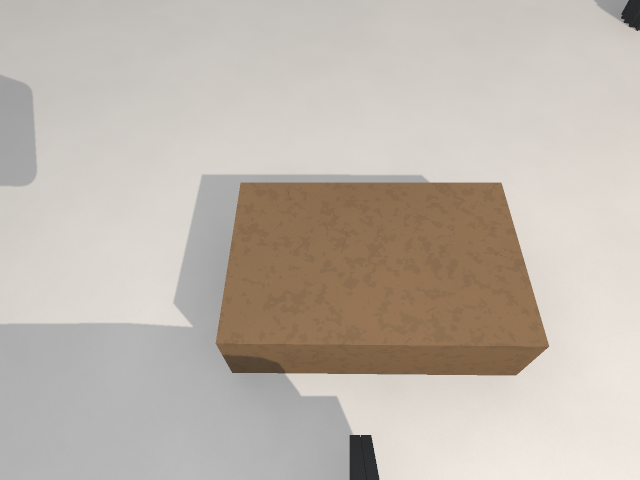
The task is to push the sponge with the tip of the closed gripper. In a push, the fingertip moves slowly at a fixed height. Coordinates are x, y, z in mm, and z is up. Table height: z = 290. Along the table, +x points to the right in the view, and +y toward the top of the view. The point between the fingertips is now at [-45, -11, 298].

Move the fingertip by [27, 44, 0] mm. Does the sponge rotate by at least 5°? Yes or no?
Yes

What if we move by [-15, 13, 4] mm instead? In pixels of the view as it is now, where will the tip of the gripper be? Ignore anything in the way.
[311, 418]
